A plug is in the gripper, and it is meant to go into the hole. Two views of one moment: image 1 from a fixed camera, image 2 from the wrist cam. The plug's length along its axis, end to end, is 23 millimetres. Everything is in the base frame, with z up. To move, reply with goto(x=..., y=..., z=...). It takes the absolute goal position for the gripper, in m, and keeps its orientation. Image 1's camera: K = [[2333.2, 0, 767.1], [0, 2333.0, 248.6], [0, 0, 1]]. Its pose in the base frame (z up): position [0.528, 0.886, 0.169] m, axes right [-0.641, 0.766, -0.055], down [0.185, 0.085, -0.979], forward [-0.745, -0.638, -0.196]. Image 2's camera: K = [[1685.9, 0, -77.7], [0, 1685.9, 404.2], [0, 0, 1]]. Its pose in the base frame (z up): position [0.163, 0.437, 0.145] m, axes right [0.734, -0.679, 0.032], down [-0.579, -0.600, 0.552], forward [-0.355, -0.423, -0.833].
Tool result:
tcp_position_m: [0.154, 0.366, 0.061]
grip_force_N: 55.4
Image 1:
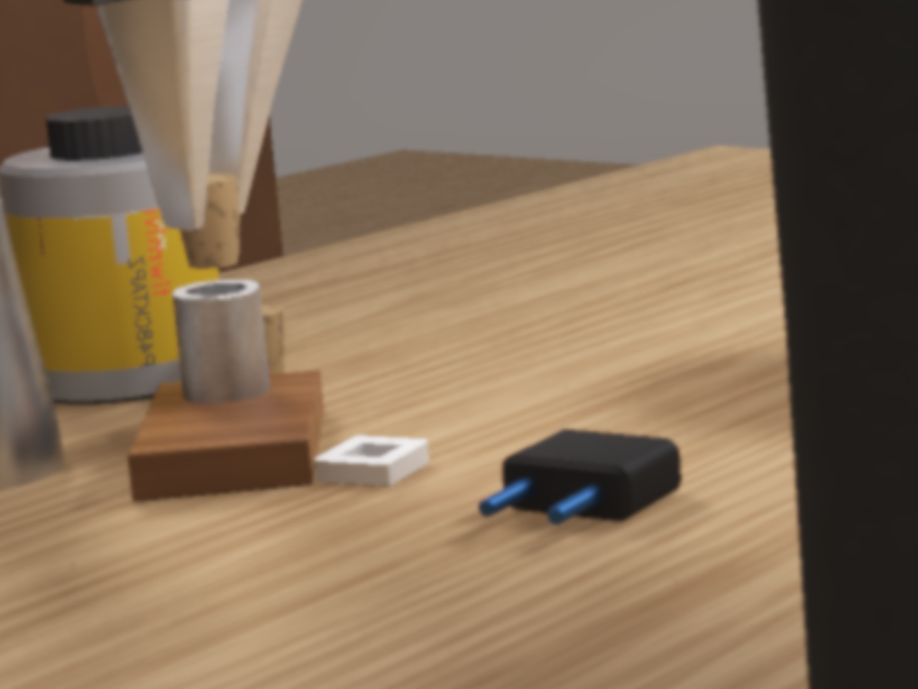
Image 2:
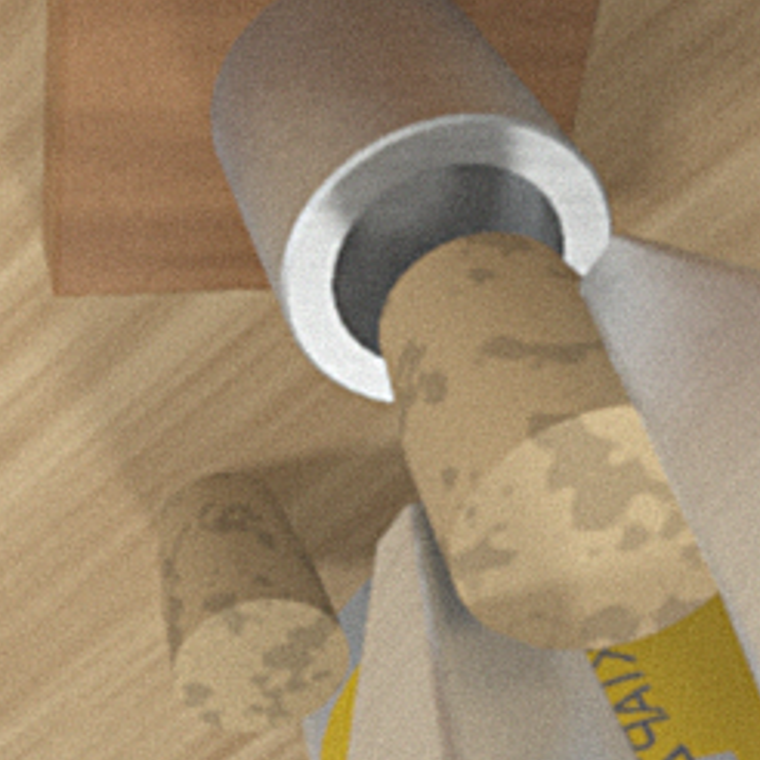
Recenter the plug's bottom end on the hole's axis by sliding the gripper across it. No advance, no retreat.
goto(x=0.154, y=0.366, z=0.061)
